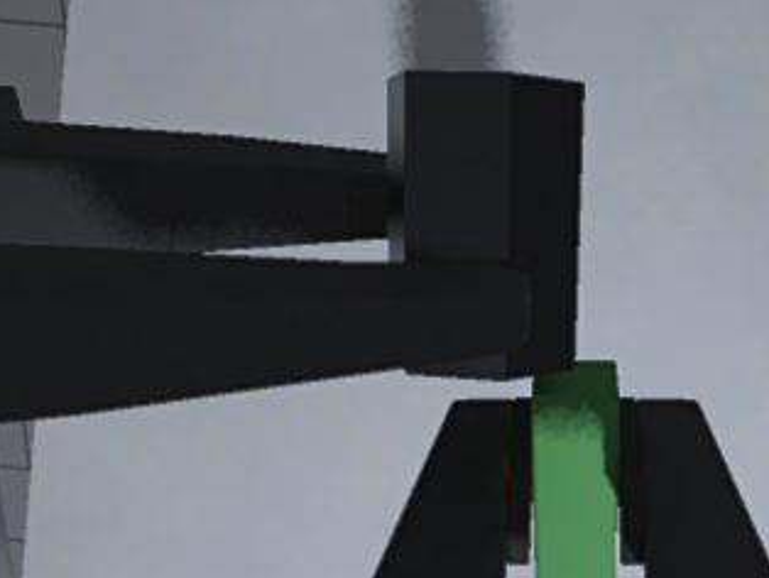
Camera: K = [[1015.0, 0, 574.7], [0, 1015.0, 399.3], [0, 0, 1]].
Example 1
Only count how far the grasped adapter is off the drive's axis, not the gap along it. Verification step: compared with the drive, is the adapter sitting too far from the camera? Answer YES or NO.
NO
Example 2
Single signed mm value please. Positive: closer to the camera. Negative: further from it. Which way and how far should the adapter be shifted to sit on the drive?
-1
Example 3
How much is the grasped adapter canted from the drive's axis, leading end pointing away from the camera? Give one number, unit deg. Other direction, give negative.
-13
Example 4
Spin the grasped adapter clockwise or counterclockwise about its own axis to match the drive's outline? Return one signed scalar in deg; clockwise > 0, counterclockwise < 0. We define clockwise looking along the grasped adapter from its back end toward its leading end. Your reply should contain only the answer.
-11
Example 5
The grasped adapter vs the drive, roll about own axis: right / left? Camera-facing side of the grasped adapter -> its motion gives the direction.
Left
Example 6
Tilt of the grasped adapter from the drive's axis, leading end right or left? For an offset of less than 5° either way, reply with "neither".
neither
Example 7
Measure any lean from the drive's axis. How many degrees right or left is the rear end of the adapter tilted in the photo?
3° right.
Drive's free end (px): (575, 377)
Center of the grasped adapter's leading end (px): (480, 364)
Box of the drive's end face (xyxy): [530, 360, 619, 395]
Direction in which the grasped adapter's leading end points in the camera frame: [-0.03, 0.98, 0.21]
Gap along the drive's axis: 2 mm
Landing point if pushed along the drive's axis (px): (481, 383)
